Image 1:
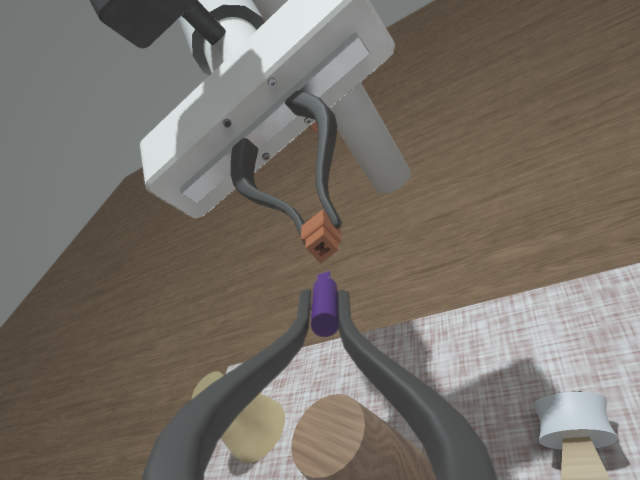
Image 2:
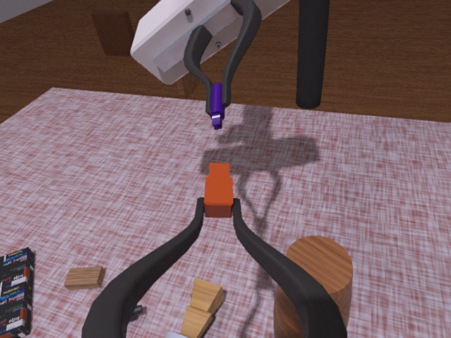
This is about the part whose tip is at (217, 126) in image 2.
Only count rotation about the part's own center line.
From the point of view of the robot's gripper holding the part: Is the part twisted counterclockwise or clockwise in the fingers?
Counterclockwise
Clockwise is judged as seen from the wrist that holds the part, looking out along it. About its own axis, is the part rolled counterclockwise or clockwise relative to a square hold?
Counterclockwise
